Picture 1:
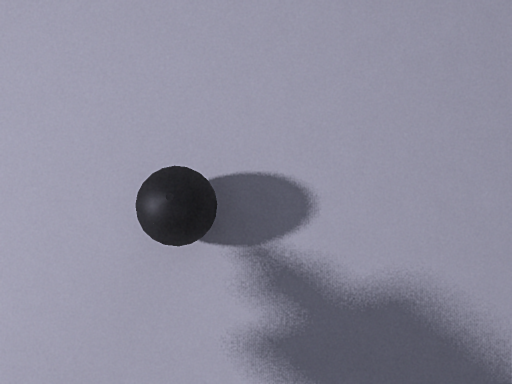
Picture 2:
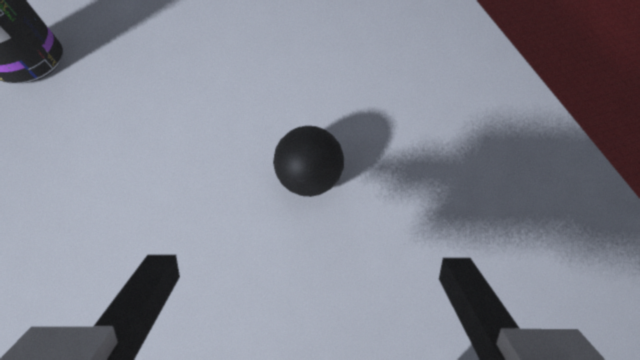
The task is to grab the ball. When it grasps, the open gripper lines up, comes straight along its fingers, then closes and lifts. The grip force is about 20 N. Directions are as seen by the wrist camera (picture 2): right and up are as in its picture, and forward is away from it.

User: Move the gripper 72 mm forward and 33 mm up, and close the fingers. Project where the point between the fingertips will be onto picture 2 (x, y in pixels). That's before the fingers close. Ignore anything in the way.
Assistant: [314, 177]

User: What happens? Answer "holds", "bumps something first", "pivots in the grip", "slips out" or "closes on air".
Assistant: slips out
